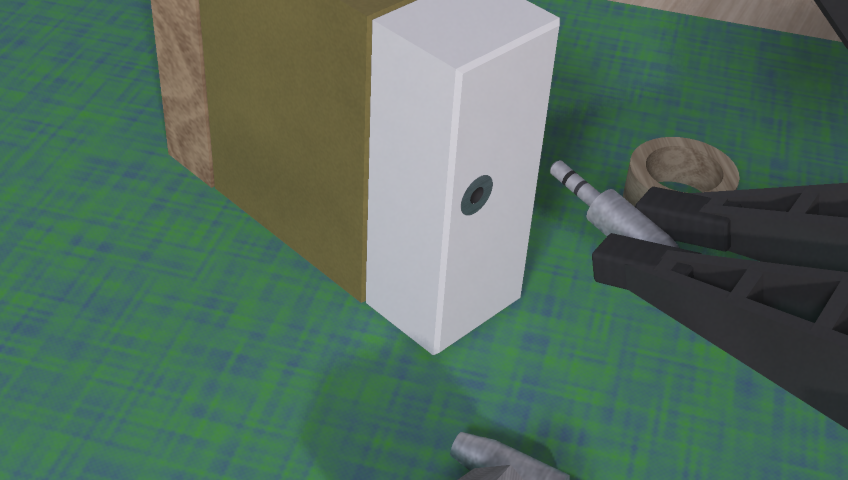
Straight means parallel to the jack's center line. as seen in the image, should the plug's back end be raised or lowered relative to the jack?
it should be raised.
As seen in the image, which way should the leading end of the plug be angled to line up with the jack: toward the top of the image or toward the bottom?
bottom
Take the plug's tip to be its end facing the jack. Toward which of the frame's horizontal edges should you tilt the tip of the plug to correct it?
Toward the bottom edge
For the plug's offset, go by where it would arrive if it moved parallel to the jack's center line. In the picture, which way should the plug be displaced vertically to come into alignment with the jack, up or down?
Down
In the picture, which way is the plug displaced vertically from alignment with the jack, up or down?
Up
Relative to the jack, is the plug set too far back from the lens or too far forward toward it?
Too far back from the lens, 16 mm.
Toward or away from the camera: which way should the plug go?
Toward the camera
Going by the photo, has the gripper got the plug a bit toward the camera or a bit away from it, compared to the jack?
A bit away from the camera, 16 mm.
